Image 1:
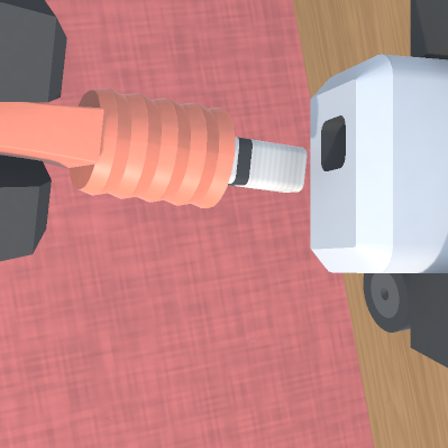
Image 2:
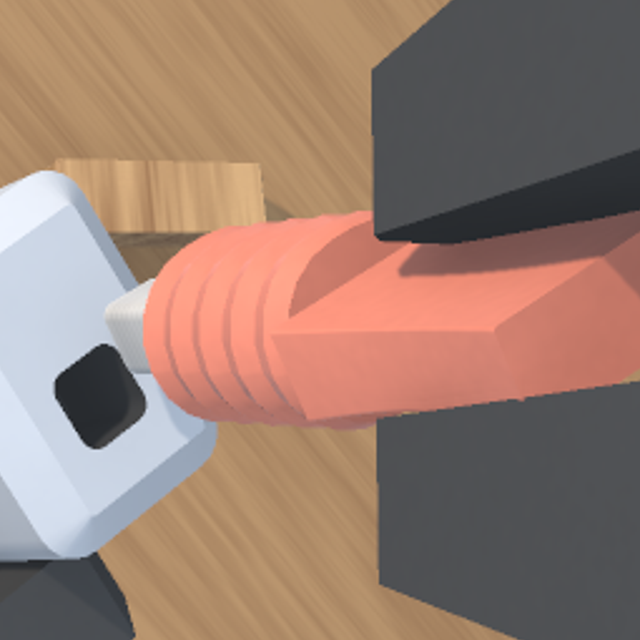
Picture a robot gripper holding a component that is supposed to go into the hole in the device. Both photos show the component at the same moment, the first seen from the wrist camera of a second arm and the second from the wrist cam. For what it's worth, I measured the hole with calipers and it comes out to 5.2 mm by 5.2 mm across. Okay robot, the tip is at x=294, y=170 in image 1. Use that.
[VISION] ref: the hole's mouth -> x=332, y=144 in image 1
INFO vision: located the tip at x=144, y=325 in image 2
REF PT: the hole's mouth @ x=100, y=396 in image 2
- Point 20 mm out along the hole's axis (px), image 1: x=139, y=134
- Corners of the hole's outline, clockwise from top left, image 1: x=321, y=122, x=345, y=113, x=345, y=167, x=321, y=172
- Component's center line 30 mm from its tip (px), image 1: x=4, y=128
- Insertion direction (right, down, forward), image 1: [0.96, 0.00, 0.29]
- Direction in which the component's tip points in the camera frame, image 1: [0.92, 0.08, 0.38]
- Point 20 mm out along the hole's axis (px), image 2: x=301, y=358
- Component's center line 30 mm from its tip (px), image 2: x=482, y=318
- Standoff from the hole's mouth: 2.5 mm
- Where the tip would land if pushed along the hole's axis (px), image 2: x=122, y=331
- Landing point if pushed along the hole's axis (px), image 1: x=316, y=171

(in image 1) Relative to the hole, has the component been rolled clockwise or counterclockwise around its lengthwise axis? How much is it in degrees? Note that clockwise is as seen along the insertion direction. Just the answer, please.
Clockwise, 4°

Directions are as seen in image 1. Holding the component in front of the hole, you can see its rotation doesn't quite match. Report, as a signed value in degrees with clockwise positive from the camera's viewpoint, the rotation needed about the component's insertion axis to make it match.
-4 degrees

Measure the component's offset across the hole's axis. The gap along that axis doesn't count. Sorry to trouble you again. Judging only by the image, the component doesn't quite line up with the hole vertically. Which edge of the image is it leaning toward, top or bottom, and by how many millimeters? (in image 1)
Bottom, 2.8 mm

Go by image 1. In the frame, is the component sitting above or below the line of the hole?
Below

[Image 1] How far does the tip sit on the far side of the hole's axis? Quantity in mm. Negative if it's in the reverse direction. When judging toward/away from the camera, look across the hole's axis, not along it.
3.2

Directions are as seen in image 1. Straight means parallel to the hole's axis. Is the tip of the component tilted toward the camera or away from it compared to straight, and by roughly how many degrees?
Away from the camera, 5°

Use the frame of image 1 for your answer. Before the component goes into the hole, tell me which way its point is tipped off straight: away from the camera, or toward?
Away

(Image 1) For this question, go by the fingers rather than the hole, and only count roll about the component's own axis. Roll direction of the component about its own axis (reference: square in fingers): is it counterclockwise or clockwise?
Counterclockwise

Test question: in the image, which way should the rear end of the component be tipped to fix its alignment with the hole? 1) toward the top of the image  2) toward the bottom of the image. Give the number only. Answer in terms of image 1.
2

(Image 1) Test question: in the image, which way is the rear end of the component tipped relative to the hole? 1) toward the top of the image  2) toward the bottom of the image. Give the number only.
1
